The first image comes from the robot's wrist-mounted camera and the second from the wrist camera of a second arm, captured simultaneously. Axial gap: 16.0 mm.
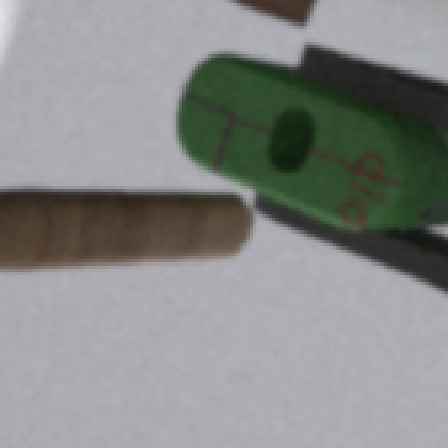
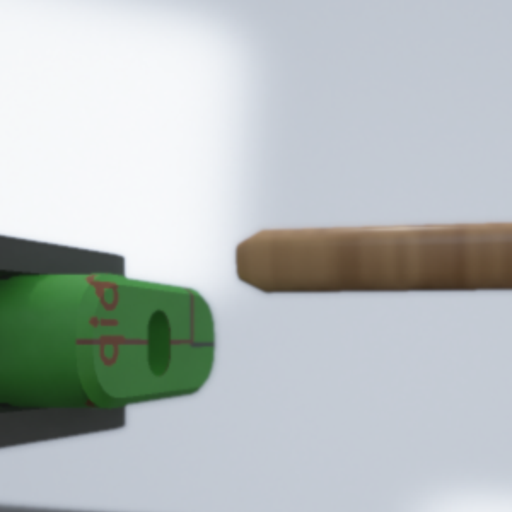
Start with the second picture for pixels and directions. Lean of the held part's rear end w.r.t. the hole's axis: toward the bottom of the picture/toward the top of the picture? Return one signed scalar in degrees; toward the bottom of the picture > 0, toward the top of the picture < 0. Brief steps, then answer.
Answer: Leading end at [240, 261]
30 mm back along its center line: [433, 258]
If it were straight, that would be at [433, 258]
The difference has a component of 0.3 px toward the top of the picture
At about 6.84 px/mm, that's 0.3 / 6.84 = 0.0 mm
Its rear end leans asin(0.0 / 30) = 0° that way
Answer: 0
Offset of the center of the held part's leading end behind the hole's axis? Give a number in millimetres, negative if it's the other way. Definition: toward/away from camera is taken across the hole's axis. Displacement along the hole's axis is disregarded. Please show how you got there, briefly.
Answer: The second picture: leading end at [240, 261], hole at [159, 343]
The first picture: leading end at [241, 224], hole at [291, 140]
Let g be the gap along the axis, d the offset away from the second picture's camera, and s the offset downward in the second picture
s ≈ -12.7 mm
In the second picture it looks 11.7 mm out along the axis: 0.88 g + 0.47 d + 0.03 s = 11.7
In the first picture it looks 6.3 mm out along the axis: 0.48 g + 0.86 d - 0.18 s = 6.3
Solving: g = 16.0 mm, d = -4.3 mm
Answer: -4.3
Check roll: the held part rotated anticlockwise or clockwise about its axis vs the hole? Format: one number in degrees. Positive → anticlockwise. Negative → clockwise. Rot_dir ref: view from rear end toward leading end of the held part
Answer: +8
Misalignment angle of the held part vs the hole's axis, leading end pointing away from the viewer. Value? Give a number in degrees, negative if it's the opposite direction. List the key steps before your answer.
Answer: If it were straight, the held part would be seen about 68° from end-on
It's seen about 68° from end-on
Its rear end leans 68 - 68 = 0°
Answer: 0
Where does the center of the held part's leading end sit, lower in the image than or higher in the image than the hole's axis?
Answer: Higher
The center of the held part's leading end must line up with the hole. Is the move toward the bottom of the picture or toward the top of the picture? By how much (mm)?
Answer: Down, 12.7 mm
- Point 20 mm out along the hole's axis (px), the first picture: [226, 134]
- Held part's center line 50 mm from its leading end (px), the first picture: [22, 229]
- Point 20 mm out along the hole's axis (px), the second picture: [276, 343]
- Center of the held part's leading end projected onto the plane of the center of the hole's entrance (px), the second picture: [143, 263]
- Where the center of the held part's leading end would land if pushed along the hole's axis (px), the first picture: [292, 224]
